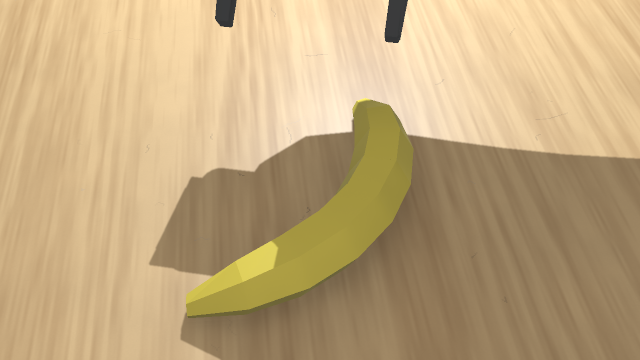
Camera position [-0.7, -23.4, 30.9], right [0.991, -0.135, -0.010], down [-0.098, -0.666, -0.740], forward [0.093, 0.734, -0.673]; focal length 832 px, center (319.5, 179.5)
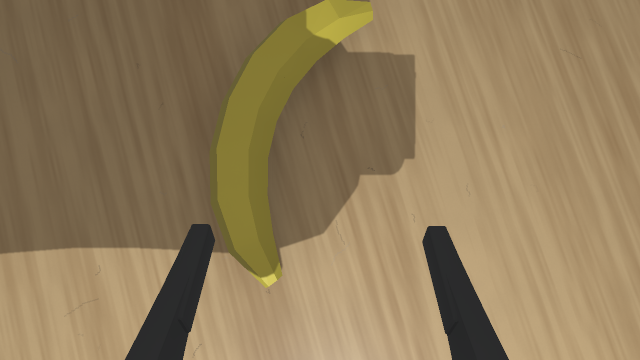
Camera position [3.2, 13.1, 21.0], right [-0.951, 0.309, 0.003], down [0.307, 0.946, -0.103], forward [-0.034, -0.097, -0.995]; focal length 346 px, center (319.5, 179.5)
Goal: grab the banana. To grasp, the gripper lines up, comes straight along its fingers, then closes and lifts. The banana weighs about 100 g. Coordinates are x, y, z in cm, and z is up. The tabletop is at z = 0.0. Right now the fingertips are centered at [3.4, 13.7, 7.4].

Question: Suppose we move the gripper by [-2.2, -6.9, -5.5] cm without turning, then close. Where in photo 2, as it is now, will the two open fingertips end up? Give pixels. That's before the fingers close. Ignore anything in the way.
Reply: [246, 99] and [391, 100]

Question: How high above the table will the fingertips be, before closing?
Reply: 1.9 cm

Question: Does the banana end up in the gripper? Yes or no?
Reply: No
